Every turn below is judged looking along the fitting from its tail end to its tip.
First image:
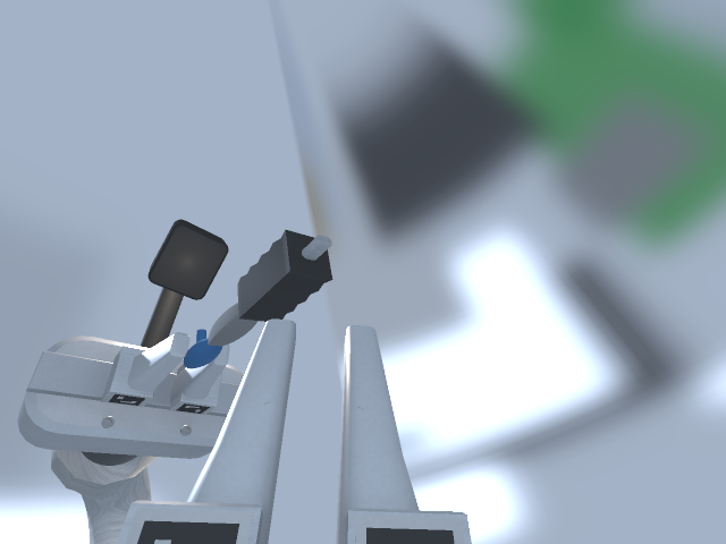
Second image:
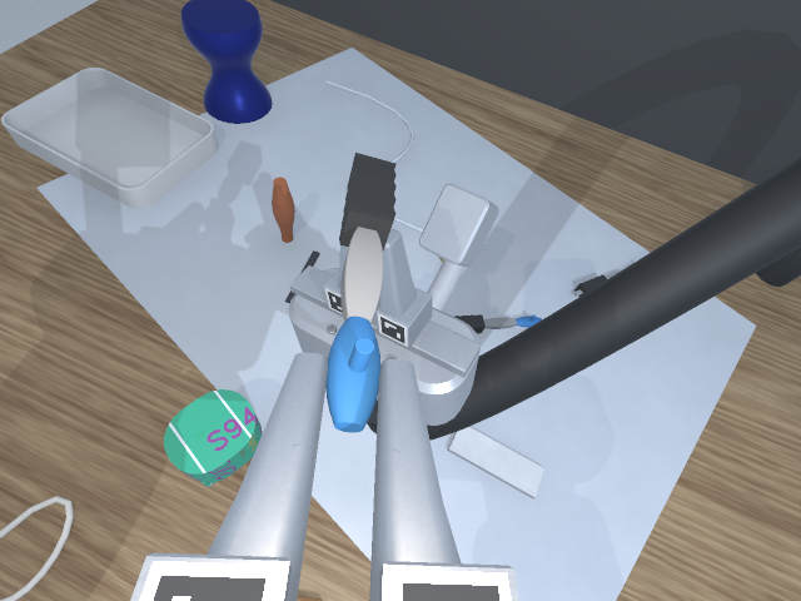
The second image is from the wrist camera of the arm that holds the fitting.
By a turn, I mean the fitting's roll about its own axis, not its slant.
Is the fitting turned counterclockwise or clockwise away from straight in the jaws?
Clockwise

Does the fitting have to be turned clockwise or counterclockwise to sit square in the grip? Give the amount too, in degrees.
Counterclockwise, 9°

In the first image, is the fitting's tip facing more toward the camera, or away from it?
Toward
